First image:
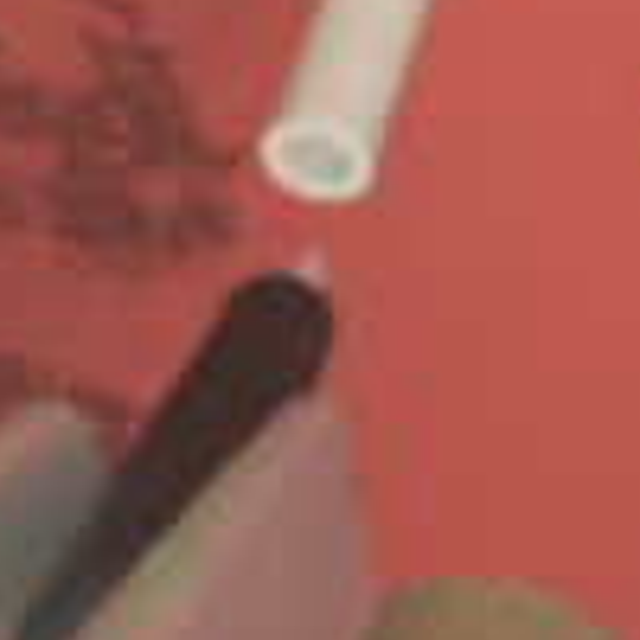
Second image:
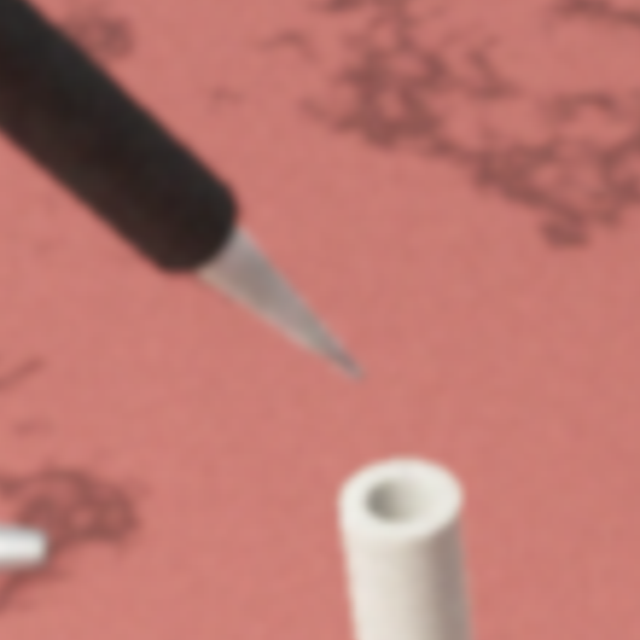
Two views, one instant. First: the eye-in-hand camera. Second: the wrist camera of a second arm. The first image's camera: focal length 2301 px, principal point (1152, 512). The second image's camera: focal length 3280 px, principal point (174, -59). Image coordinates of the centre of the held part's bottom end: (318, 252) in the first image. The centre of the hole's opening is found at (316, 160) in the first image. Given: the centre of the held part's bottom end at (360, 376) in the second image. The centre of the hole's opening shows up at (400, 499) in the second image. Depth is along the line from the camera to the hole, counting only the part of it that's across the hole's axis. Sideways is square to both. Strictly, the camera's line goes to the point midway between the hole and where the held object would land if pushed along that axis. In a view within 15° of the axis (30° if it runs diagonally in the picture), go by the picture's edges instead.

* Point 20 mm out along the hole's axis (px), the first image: (266, 301)
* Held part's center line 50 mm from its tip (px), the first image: (246, 388)
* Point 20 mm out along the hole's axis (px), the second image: (378, 312)
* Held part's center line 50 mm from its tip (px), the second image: (56, 105)
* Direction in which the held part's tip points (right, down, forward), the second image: [0.49, 0.50, 0.71]
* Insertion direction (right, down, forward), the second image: [0.13, 0.87, 0.48]
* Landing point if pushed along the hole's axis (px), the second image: (373, 488)
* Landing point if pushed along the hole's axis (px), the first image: (347, 168)

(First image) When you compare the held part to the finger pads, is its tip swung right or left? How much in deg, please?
Left, 13 degrees

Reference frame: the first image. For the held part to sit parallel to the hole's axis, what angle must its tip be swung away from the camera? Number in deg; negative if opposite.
-33
